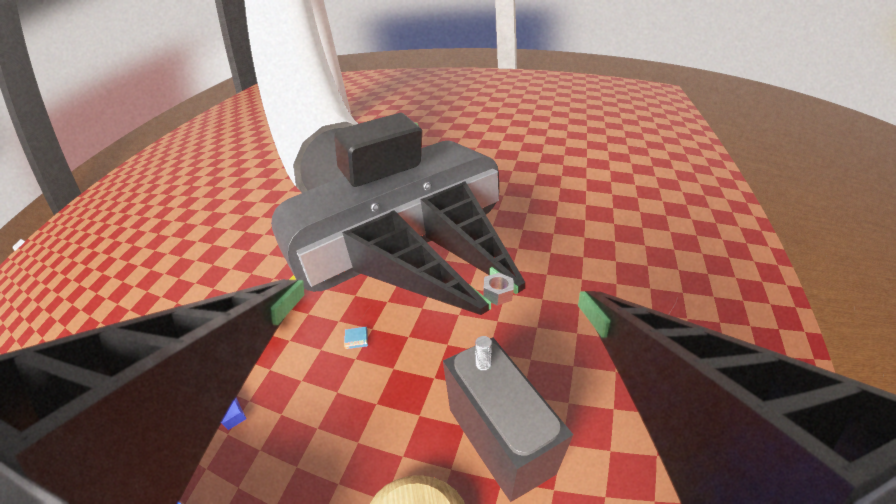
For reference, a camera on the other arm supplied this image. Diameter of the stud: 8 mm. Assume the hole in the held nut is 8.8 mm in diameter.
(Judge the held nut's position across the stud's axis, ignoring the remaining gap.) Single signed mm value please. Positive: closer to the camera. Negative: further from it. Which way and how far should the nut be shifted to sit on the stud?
7
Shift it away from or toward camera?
Toward
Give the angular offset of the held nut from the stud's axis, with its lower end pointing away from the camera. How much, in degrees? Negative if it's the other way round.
-3.5
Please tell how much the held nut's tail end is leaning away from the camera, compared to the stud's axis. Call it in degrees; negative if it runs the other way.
+3.5
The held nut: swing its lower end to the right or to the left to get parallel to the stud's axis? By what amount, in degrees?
Right, 4.0°
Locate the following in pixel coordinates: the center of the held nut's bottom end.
(497, 294)
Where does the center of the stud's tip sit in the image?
(483, 341)
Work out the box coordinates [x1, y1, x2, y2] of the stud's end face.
[475, 335, 491, 348]
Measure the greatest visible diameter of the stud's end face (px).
16 px
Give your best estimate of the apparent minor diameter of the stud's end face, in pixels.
12 px
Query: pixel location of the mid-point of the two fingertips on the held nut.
(503, 298)
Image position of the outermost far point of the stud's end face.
(483, 335)
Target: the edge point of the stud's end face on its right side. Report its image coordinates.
(491, 341)
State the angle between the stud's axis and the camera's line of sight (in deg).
38.8°
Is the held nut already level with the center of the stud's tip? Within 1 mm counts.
No
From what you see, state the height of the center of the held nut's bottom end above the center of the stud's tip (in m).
0.025 m
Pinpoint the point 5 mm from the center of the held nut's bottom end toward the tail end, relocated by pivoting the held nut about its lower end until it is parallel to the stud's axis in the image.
(497, 286)
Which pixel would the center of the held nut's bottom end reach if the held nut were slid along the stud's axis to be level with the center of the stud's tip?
(497, 330)
